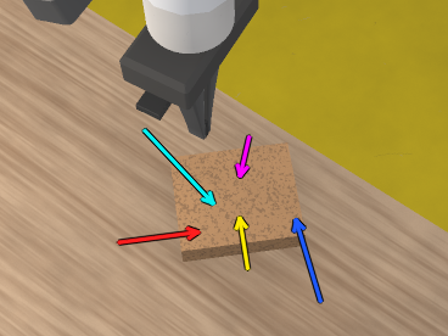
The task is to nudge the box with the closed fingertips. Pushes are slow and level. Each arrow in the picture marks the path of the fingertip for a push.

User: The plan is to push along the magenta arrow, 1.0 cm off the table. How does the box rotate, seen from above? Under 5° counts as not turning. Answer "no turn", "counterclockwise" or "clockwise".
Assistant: no turn
